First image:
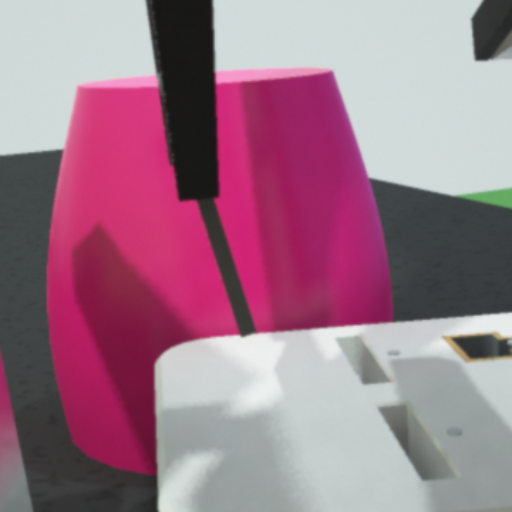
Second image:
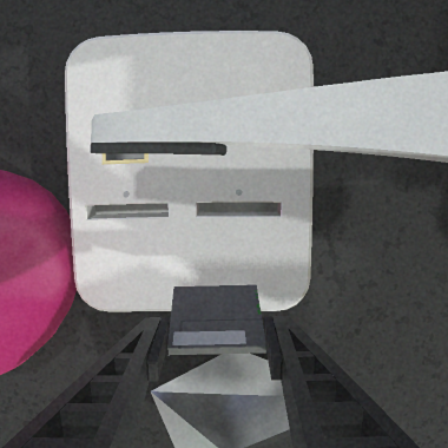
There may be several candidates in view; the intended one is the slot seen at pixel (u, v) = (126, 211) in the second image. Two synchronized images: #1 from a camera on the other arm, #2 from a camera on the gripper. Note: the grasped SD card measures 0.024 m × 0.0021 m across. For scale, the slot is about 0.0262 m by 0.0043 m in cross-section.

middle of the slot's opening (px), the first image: x=361, y=356
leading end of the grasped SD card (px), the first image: x=239, y=308
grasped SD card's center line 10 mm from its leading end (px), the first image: x=217, y=238
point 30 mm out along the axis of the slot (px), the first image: x=353, y=173
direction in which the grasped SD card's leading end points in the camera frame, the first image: [0.29, 0.93, 0.20]
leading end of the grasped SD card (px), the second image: x=215, y=288
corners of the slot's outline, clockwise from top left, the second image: x=86, y=205, x=168, y=203, x=168, y=216, x=87, y=219
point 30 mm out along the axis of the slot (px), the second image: x=107, y=224
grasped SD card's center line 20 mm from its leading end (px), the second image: x=216, y=324
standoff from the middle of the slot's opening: 17.1 mm
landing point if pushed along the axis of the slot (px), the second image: x=216, y=275
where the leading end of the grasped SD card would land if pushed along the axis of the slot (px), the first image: x=247, y=431
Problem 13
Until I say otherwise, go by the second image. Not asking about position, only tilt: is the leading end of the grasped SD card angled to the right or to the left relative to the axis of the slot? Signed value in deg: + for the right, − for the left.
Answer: -2
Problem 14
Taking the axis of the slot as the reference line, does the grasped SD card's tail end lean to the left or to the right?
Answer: right
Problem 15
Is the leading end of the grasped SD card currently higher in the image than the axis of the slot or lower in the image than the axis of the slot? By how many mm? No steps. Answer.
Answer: 20.8 mm lower
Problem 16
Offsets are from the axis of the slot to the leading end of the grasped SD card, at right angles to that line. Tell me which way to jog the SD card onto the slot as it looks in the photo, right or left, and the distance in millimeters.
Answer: Left, 28.3 millimeters
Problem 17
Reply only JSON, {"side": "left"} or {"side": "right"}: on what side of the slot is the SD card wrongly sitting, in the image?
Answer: {"side": "right"}
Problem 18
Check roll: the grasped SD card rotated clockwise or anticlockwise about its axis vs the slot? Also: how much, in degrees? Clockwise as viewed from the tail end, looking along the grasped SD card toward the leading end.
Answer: 1 deg anticlockwise
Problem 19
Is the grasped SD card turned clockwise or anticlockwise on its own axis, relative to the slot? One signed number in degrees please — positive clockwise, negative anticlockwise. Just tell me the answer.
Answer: -1
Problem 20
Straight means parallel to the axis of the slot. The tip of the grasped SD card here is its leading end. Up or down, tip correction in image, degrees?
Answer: Down 14°
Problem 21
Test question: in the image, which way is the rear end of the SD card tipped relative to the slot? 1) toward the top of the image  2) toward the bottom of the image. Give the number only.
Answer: 2
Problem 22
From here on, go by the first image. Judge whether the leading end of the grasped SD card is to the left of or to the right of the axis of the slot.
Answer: left
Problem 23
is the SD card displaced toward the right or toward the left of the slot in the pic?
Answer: toward the left
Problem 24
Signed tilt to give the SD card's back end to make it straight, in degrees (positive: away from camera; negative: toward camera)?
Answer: +4°
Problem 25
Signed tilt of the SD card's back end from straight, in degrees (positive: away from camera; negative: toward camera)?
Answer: -4°
